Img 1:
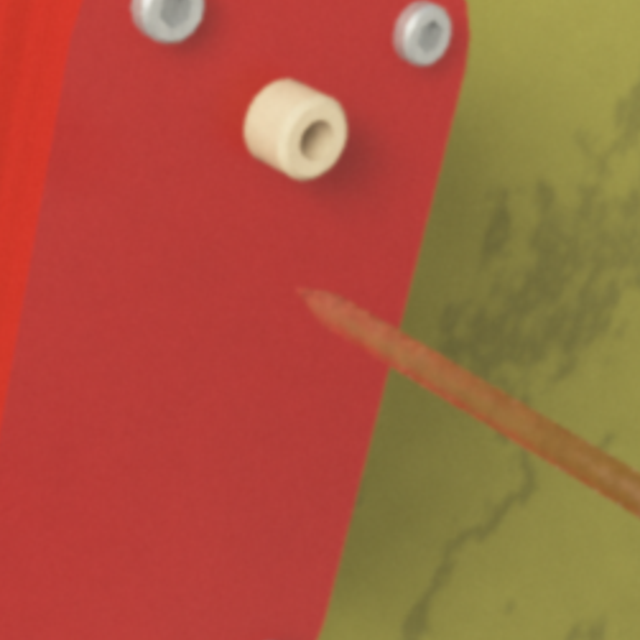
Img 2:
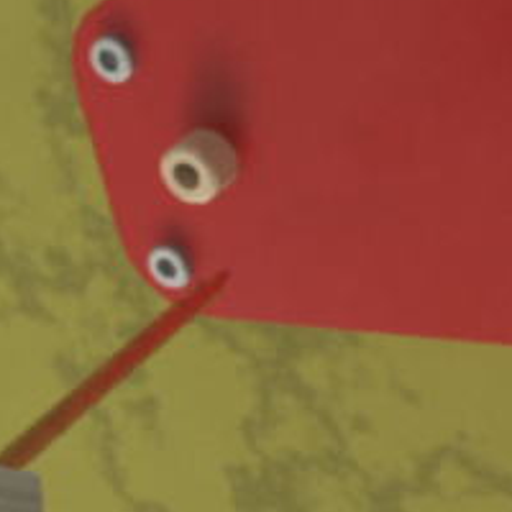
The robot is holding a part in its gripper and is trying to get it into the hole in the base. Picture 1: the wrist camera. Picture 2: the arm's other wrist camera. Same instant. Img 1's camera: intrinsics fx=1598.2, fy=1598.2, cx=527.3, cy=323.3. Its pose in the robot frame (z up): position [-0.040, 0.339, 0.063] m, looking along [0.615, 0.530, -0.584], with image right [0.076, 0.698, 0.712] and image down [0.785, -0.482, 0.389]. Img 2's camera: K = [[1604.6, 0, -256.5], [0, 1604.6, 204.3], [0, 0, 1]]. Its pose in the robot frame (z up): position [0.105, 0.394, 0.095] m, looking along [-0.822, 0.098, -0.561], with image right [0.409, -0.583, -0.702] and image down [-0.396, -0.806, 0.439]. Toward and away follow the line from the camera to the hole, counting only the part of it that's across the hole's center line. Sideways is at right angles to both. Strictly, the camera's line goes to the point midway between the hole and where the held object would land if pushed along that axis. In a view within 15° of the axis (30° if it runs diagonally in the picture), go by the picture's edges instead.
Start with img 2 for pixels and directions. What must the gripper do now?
Shift the part 8.0 mm toward the top of the picture and 2.9 mm further from the camera. Then push it straight in.
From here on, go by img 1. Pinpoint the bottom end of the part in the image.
[298, 290]
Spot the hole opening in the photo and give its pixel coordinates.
[316, 140]
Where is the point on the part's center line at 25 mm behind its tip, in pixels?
[624, 485]
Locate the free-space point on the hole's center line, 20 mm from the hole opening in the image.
[553, 260]
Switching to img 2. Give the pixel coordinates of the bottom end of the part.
[229, 270]
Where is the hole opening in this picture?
[186, 176]
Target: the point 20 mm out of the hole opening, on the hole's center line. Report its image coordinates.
[44, 287]
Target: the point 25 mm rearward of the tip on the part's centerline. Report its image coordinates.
[41, 434]
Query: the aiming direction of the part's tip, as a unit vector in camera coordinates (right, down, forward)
[0.70, -0.44, 0.56]
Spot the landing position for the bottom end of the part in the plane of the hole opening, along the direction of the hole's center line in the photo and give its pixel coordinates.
[272, 232]
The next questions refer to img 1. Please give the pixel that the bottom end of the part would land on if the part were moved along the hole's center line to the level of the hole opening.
[228, 248]
